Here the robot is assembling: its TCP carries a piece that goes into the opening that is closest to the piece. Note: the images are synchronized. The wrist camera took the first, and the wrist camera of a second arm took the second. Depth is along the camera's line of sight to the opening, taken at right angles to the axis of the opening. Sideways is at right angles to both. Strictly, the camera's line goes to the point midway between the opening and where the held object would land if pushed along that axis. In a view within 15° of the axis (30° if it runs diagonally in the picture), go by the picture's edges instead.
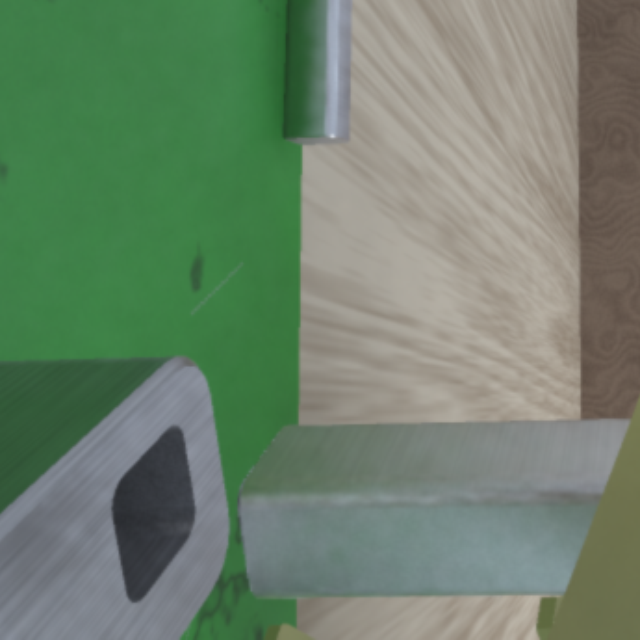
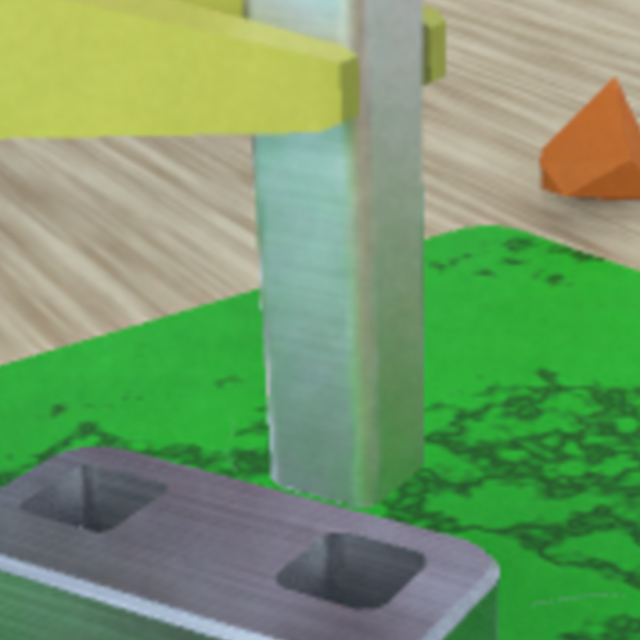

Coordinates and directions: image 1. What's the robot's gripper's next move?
It's lined up and straight, so push it straight in.
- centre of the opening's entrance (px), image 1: [156, 510]
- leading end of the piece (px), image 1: [269, 508]
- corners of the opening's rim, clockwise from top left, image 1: [180, 414], [198, 525], [130, 616], [107, 491]
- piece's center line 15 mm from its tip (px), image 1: [422, 505]
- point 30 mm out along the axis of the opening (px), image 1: [461, 505]
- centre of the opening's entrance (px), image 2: [352, 569]
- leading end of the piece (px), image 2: [349, 472]
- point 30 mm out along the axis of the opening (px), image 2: [343, 294]
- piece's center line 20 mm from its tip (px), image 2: [343, 281]
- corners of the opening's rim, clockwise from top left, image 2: [265, 582], [331, 528], [436, 556], [375, 615]
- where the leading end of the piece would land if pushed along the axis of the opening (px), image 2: [352, 569]
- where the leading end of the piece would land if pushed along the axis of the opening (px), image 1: [156, 510]
